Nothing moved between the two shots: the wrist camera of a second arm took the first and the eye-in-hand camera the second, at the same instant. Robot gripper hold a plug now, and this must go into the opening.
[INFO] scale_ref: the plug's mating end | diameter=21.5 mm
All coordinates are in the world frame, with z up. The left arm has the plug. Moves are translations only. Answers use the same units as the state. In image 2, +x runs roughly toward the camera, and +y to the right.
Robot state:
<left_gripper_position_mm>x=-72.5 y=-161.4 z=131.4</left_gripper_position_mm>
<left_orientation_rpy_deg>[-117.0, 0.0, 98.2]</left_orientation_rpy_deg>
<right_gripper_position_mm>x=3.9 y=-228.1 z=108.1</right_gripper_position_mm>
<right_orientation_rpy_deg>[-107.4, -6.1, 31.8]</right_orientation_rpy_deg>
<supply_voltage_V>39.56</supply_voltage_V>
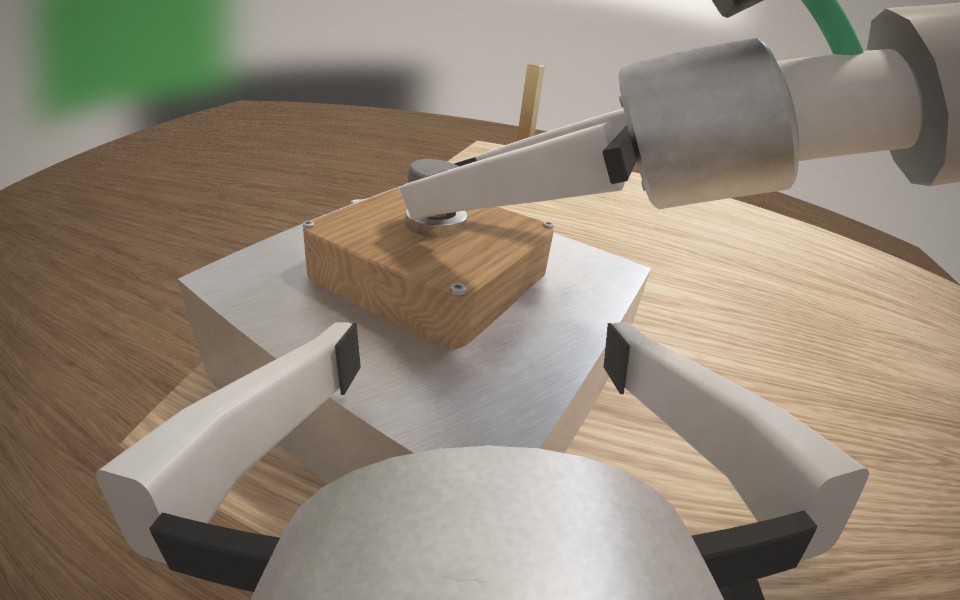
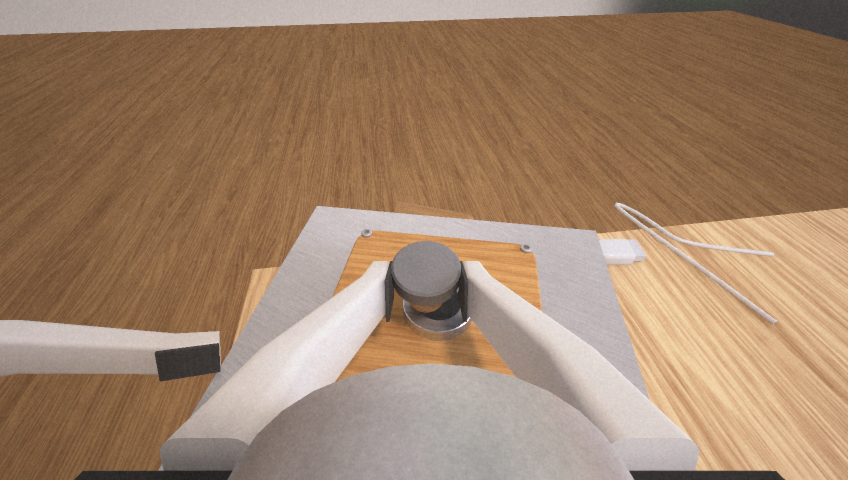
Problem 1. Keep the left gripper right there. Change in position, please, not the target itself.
x=0.0 y=0.0 z=0.0

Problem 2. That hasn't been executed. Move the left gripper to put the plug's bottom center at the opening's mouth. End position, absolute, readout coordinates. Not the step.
x=-73.1 y=-155.4 z=128.3

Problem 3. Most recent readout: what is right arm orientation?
[-107.4, -6.1, 31.8]
